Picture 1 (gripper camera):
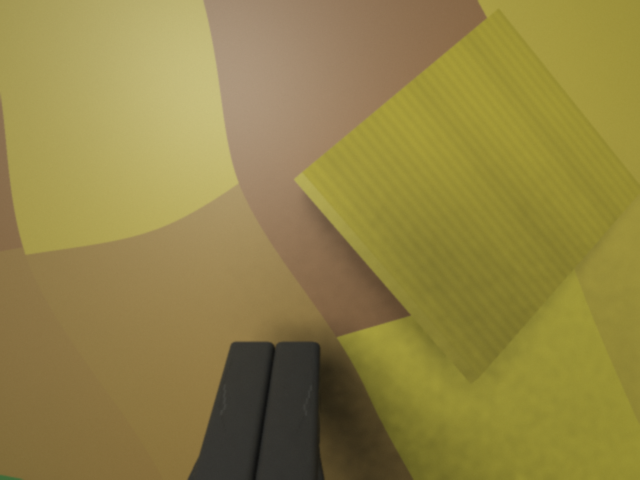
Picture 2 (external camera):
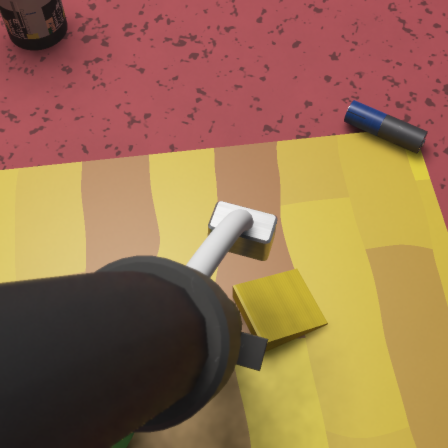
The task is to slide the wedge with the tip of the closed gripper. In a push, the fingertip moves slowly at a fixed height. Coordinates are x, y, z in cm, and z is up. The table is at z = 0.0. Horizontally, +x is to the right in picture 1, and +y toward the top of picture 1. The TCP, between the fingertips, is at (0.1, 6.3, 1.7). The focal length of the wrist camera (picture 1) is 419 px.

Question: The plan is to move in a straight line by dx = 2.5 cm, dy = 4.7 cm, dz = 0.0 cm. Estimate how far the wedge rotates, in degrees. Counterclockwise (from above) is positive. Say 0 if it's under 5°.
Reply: -43
